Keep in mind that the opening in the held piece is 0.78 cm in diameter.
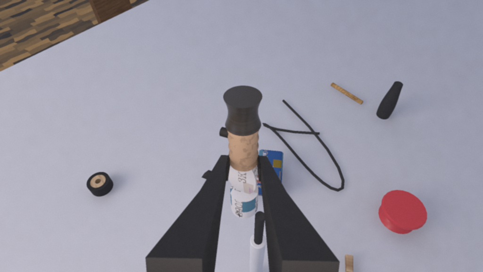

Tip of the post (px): (260, 215)
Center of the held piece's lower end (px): (244, 206)
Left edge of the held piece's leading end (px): (231, 206)
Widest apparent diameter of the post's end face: 10 px
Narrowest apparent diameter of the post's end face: 10 px
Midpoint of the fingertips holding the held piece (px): (243, 160)
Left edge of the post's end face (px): (254, 215)
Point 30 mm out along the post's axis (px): (261, 195)
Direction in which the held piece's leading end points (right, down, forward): [0.02, 0.74, 0.67]
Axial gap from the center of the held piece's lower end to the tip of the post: 2.1 mm
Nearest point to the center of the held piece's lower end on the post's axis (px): (260, 214)
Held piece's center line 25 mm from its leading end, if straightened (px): (244, 189)
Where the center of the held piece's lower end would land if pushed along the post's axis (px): (244, 208)
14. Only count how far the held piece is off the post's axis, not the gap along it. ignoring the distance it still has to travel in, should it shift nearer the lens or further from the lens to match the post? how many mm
nearer the lens, 5.5 mm
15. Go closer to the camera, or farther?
Closer.
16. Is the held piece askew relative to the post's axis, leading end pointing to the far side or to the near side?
Near side
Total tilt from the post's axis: 8°
